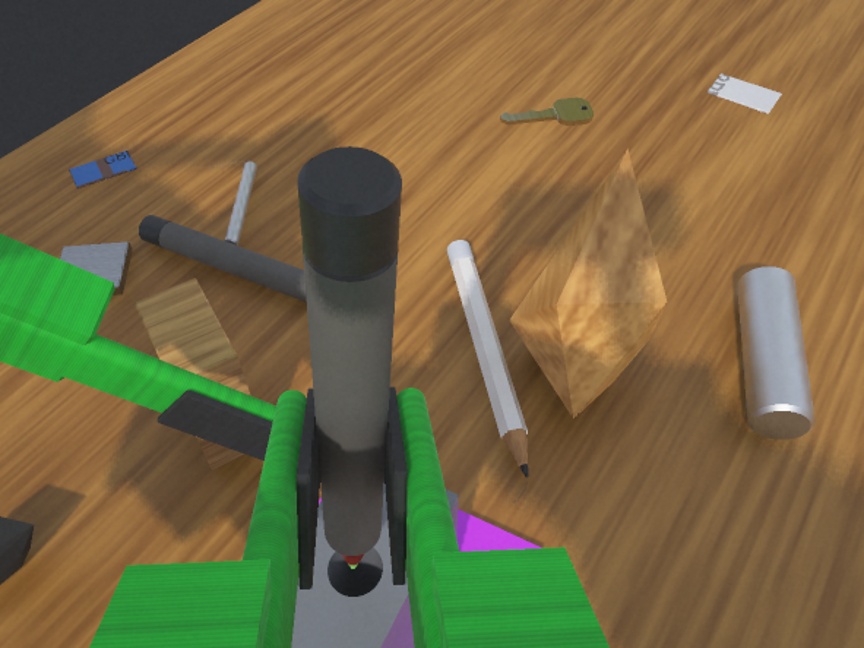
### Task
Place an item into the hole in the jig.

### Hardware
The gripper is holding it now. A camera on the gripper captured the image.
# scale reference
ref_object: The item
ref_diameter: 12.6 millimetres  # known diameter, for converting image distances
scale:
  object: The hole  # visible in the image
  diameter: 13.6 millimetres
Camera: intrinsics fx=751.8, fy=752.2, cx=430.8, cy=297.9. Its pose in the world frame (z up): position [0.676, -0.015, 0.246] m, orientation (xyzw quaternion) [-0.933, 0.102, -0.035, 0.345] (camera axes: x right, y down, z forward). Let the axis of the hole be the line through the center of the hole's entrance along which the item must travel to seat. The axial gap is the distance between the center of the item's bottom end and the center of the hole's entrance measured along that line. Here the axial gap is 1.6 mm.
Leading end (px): (353, 566)
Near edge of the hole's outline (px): (361, 595)
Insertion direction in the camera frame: [0.00, 0.65, 0.76]
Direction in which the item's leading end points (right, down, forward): [-0.08, 0.65, 0.76]
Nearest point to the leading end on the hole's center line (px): (354, 566)
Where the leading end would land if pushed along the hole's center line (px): (353, 568)
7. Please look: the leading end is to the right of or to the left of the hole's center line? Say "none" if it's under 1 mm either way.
none
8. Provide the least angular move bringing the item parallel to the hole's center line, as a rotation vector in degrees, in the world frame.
[-1, -5, 0]
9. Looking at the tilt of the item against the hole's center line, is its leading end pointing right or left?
Left
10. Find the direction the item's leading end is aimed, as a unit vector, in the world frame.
[-0.08, 0.01, -1.00]
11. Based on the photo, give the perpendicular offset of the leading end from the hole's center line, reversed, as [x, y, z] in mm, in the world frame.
[0.4, 0.0, 0.0]
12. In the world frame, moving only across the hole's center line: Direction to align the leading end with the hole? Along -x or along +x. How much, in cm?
0.04 cm +x
